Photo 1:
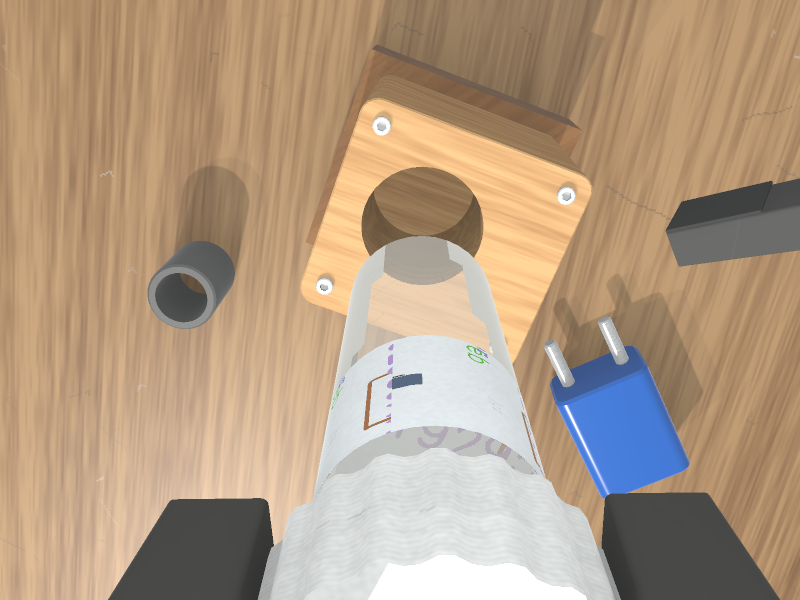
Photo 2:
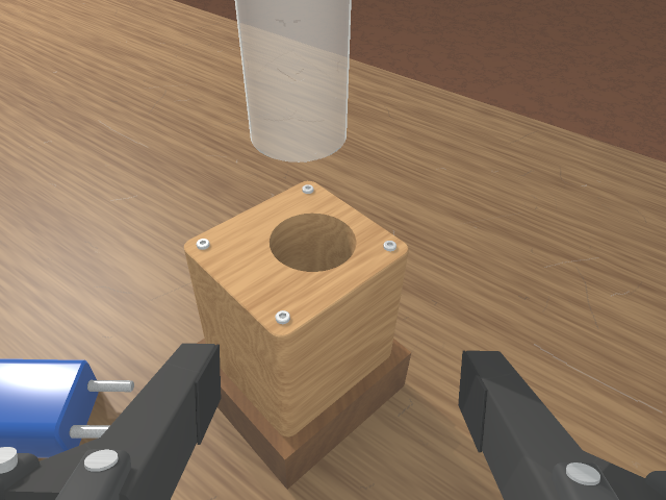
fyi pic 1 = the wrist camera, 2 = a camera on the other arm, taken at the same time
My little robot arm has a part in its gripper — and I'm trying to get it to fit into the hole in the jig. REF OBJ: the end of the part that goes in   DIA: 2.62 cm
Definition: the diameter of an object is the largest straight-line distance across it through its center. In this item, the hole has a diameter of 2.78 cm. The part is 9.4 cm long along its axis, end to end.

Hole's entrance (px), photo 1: (422, 227)
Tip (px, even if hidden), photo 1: (420, 302)
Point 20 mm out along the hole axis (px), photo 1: (421, 253)
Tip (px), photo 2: (298, 137)
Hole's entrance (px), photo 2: (312, 240)
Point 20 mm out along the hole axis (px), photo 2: (312, 190)
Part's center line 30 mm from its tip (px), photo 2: (294, 26)
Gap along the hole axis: 37 mm
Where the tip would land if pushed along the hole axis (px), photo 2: (300, 236)
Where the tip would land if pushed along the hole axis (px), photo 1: (422, 245)
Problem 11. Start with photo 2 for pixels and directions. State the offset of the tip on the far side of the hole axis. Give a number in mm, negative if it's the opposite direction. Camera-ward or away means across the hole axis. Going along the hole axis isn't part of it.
2
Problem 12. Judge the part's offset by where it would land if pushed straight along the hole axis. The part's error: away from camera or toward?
Away from the camera.
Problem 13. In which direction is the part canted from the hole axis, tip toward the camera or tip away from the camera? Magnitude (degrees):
Away, 1 degree
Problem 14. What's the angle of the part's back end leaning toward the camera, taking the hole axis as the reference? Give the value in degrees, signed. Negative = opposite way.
1
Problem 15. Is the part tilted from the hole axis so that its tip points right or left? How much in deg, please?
Right, 1 degree
